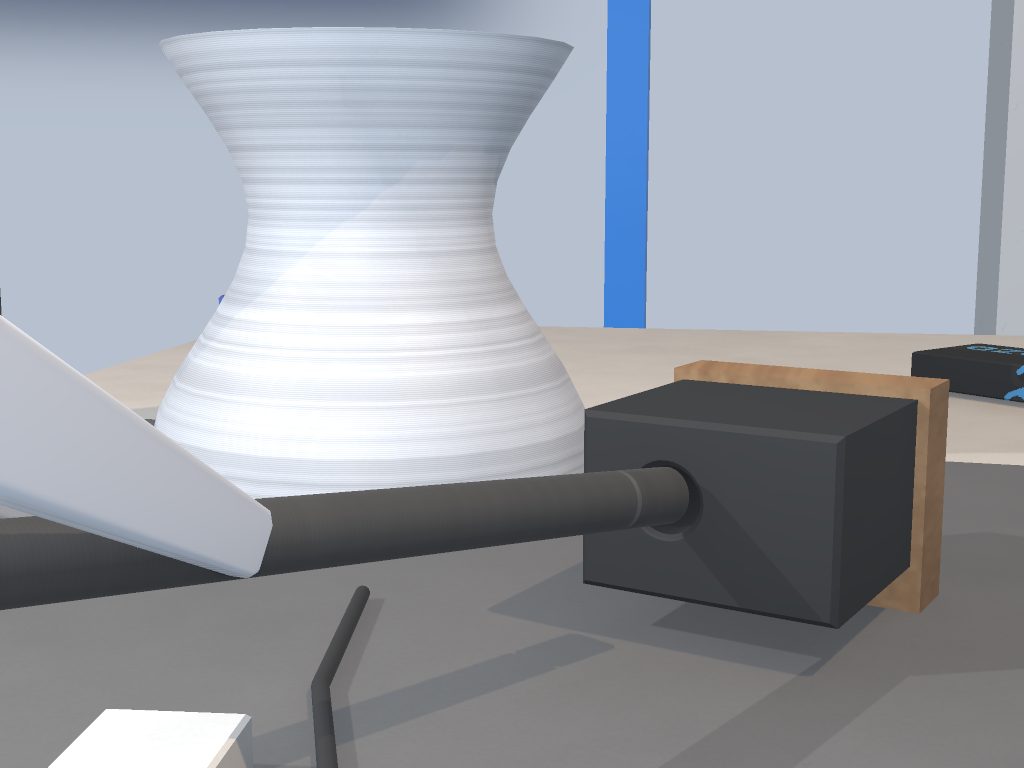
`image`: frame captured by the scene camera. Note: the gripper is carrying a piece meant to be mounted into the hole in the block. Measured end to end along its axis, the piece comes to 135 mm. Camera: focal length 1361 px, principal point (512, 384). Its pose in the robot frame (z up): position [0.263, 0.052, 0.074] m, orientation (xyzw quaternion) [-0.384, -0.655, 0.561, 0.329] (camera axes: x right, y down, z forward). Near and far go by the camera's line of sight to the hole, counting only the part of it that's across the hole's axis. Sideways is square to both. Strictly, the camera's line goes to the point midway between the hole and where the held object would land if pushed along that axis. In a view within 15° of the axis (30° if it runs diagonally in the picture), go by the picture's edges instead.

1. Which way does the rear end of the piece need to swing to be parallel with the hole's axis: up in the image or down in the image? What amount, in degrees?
11 degrees down
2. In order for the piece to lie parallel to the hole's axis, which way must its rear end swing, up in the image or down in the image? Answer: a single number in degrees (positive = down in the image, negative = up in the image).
11
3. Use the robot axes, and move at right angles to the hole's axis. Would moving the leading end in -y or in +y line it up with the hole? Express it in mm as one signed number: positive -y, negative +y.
1.8
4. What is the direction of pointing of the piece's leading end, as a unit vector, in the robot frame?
[-0.96, 0.24, -0.11]
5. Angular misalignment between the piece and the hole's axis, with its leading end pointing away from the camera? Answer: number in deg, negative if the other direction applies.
-7
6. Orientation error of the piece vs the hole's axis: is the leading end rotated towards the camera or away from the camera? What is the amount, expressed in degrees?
7 degrees towards
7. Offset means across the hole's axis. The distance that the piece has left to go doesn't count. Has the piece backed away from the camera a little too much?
No
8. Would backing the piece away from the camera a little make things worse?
No
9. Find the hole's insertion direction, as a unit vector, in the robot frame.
[-1.00, 0.04, 0.00]
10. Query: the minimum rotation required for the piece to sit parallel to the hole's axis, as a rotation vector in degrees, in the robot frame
[0, 6, 12]
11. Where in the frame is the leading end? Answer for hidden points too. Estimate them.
(669, 494)
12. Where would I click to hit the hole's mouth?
(665, 500)
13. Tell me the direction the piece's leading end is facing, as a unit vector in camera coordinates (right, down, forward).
[0.68, 0.00, 0.73]
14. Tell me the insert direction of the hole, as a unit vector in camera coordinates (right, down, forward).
[0.52, -0.13, 0.84]
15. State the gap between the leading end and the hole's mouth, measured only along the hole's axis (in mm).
2.3
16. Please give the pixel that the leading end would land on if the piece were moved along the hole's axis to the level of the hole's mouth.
(676, 491)
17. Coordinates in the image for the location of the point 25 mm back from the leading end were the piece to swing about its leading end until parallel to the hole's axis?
(591, 531)
